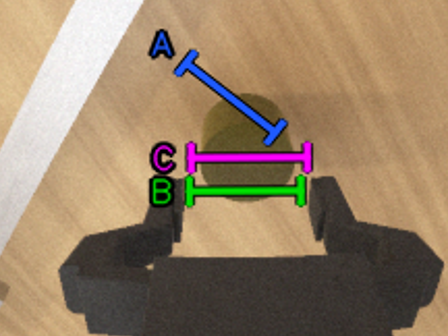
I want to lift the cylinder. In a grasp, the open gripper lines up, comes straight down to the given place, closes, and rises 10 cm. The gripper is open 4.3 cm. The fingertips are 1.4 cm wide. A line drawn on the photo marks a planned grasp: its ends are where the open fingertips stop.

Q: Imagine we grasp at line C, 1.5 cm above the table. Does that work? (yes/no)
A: yes
